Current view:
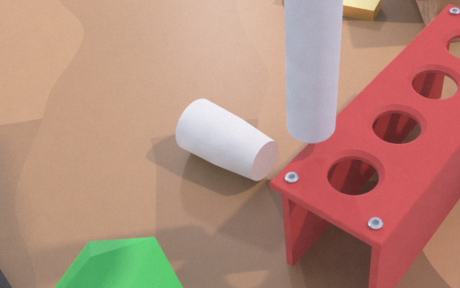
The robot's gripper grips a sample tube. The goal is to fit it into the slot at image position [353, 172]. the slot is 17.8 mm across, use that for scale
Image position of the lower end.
(310, 126)
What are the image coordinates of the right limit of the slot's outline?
(379, 172)
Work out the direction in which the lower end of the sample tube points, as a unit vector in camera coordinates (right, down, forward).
[0.02, 0.68, 0.73]
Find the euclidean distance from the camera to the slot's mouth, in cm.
21.5 cm
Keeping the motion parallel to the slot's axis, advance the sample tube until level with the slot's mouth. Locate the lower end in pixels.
(311, 142)
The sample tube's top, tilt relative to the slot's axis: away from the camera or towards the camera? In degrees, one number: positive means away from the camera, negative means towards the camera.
-3
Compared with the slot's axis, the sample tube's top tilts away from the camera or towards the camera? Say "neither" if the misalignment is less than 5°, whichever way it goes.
neither
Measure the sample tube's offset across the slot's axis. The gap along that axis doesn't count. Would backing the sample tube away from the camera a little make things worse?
Yes
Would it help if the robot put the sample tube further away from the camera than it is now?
No
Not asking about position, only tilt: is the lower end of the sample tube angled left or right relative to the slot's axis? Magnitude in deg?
2° left
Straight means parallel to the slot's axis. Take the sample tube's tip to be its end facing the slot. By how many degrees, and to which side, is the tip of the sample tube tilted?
2° to the left
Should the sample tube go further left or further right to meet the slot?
right
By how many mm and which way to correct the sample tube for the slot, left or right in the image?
14.6 mm right
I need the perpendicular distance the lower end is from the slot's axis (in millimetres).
20.1
